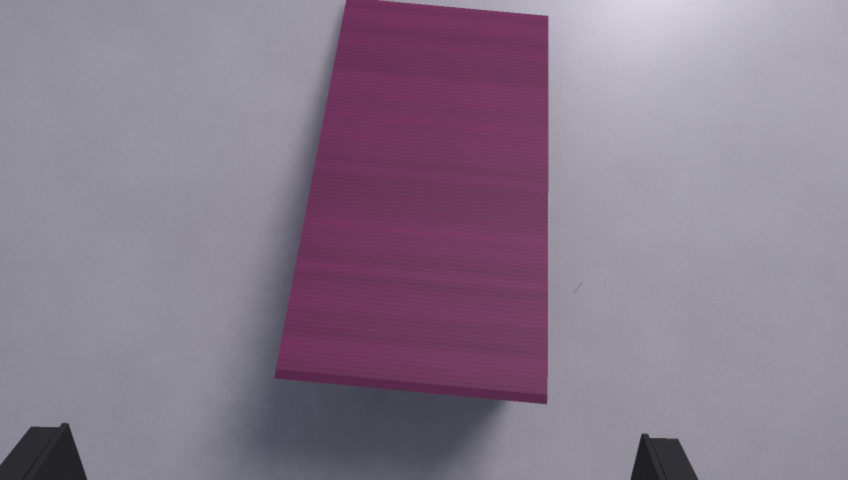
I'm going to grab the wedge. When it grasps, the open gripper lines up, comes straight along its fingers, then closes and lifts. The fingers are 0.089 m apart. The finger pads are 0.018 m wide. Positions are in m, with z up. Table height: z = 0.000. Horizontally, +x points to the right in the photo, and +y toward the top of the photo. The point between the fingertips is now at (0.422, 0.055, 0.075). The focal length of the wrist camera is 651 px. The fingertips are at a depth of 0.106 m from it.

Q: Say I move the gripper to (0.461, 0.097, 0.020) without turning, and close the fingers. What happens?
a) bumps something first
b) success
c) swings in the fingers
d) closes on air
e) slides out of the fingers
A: a
